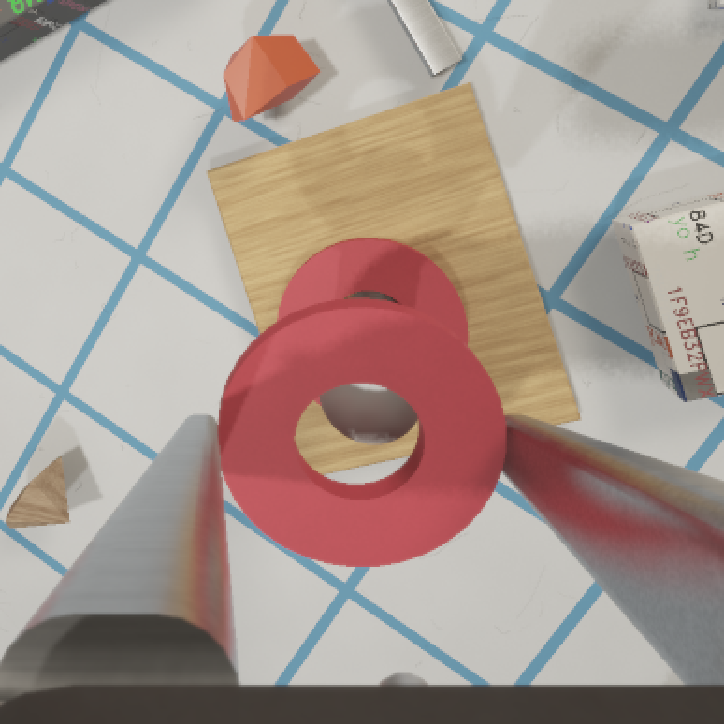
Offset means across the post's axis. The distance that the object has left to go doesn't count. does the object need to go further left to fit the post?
no
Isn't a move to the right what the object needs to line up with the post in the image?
Yes
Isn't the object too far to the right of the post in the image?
No
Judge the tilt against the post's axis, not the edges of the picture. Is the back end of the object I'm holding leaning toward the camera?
No.
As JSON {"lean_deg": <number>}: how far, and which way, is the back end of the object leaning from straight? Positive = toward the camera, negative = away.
{"lean_deg": -7.3}
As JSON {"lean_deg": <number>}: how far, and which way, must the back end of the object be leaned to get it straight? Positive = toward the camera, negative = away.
{"lean_deg": 7.3}
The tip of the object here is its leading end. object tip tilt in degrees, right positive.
-9.0
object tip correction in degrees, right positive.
9.0
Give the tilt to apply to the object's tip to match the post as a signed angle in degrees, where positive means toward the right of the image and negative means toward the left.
+9.0°
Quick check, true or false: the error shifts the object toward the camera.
False
